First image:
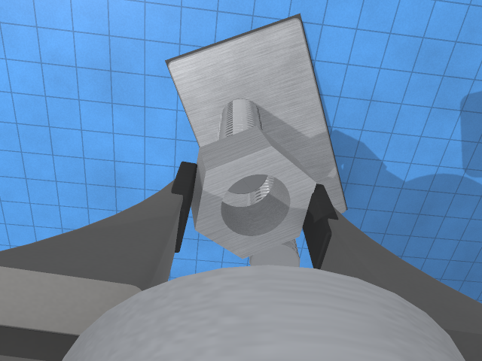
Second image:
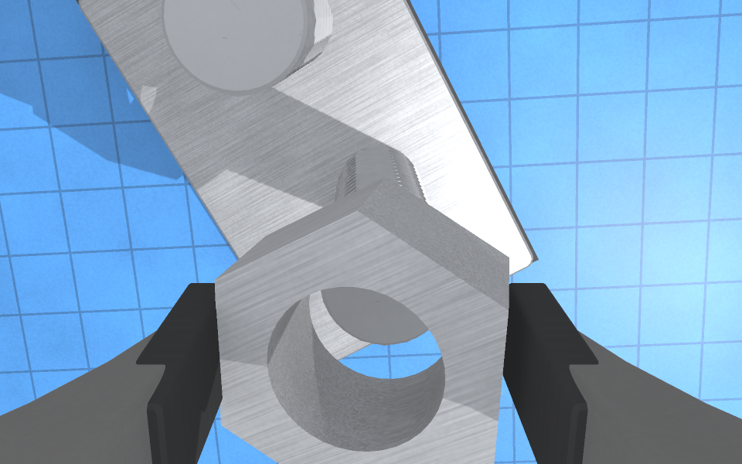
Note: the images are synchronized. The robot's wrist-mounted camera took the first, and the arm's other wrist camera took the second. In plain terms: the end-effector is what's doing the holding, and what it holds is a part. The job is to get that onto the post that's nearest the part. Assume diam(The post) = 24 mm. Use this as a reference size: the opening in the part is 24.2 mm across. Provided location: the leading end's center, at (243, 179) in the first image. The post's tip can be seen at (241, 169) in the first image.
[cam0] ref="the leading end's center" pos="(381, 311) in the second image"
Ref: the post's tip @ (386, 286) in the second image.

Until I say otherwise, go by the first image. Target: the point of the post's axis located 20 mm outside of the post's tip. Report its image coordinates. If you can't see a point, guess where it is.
(241, 191)
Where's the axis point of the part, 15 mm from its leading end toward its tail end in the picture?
(252, 198)
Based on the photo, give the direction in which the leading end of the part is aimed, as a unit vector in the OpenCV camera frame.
[-0.20, -0.44, 0.87]
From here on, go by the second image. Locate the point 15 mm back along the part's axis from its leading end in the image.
(362, 353)
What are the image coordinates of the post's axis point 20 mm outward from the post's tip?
(390, 336)
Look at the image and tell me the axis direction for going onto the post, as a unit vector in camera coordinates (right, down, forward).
[0.00, -0.29, 0.96]
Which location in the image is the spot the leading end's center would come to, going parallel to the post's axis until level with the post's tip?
(380, 288)
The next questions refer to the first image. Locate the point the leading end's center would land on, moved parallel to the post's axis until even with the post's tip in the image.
(243, 169)
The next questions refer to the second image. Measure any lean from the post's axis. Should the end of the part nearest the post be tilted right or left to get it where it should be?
left
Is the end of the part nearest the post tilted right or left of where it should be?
right
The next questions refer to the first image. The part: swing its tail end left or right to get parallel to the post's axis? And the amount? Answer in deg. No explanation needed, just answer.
11 degrees left
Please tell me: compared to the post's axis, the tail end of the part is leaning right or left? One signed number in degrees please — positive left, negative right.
-11
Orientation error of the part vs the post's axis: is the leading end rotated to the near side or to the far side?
near side
